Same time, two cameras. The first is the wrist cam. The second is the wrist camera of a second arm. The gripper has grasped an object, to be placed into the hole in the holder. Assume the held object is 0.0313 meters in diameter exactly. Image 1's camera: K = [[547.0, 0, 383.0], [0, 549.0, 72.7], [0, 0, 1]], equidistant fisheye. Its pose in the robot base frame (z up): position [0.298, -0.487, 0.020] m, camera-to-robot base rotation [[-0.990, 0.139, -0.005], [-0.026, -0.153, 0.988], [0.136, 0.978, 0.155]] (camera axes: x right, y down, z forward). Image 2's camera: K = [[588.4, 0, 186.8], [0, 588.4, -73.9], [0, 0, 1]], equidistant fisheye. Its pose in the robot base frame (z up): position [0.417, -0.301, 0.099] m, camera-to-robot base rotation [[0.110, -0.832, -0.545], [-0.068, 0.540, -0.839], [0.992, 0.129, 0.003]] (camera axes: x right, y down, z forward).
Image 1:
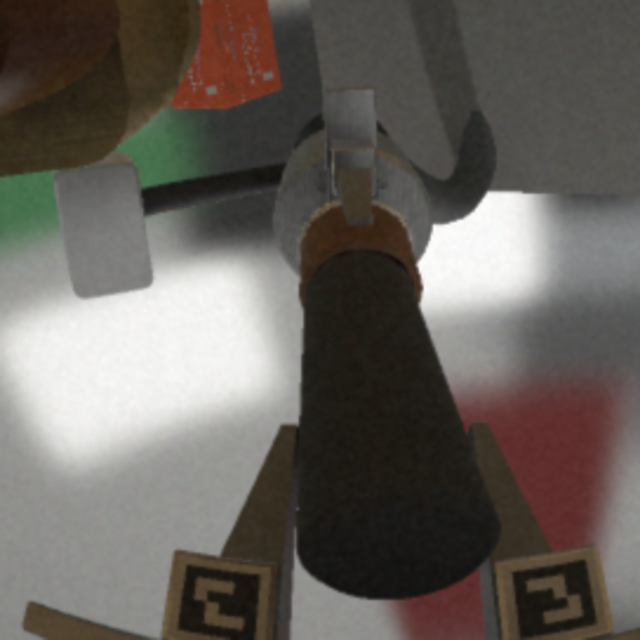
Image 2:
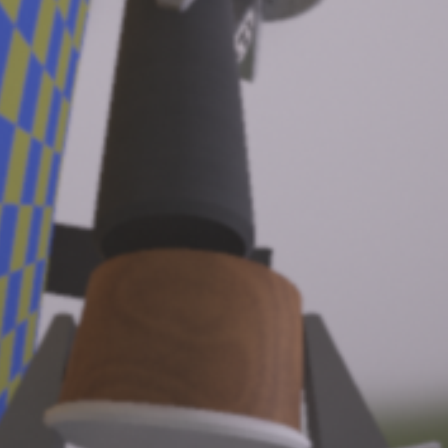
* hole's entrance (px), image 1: (361, 294)
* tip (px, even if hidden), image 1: (359, 298)
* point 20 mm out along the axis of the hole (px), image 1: (367, 334)
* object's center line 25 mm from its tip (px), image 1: (366, 344)
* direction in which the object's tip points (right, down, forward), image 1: [-0.11, -0.08, 0.99]
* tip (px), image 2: (173, 252)
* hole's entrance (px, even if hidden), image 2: (195, 300)
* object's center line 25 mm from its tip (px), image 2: (175, 154)
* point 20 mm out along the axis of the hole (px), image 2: (205, 213)
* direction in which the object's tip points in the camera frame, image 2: [0.00, 0.47, -0.88]
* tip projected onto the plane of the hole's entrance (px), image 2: (166, 294)
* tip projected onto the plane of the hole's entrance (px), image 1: (357, 281)

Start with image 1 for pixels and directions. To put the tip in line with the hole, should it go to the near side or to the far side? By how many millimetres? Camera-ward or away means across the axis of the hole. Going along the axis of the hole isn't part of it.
far side, 5 mm

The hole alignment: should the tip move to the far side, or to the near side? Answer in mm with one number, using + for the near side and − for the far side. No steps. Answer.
-5

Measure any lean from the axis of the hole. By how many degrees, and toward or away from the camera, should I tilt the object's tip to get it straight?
7 degrees, toward the camera.

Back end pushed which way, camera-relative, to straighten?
Away from the camera.
